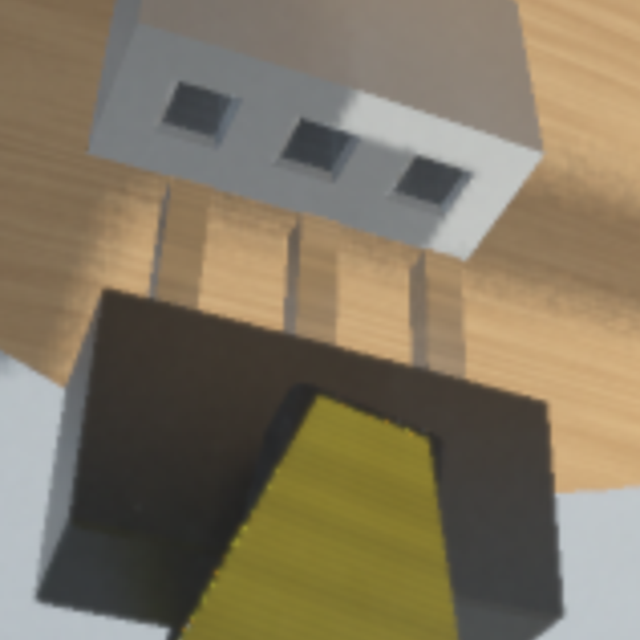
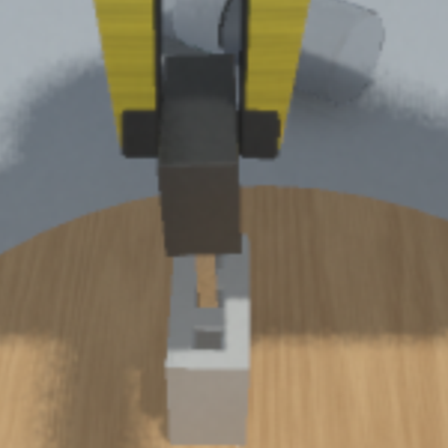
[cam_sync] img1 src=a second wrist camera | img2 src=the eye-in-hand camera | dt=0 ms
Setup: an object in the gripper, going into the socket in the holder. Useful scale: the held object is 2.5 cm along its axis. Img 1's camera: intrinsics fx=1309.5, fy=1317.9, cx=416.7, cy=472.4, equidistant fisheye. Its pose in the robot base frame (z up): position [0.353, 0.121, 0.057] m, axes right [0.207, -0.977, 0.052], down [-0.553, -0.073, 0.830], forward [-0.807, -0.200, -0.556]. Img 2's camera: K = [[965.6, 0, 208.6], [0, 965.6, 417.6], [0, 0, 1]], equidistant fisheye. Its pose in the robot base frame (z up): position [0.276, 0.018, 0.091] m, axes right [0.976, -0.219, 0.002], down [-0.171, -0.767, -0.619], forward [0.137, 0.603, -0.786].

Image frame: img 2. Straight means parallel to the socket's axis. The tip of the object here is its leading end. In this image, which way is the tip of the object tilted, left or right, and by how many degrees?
Right, 3 degrees
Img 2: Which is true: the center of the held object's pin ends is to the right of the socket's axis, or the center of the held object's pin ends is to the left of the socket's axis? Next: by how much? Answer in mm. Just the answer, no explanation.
left, 0.3 mm
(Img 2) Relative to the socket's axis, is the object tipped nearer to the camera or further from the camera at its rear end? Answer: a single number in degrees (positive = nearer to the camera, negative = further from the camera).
-1
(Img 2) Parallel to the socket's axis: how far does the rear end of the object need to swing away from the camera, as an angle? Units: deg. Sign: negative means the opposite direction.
-1
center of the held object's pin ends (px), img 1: [314, 229]
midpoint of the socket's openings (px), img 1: [315, 150]
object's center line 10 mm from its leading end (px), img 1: [307, 364]
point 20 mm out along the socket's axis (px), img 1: [316, 404]
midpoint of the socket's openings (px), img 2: [210, 296]
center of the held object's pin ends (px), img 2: [208, 260]
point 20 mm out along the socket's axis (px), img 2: [210, 184]
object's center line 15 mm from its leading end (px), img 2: [202, 172]
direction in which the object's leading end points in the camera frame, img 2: [0.05, 0.63, 0.77]
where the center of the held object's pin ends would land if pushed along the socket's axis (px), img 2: [208, 296]
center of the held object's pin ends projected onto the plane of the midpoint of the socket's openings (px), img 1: [314, 153]
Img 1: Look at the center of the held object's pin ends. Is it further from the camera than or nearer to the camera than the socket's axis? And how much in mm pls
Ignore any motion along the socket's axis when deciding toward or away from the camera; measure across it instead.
further, 0.2 mm
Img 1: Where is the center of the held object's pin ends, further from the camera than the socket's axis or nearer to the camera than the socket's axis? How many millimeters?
further, 0.2 mm
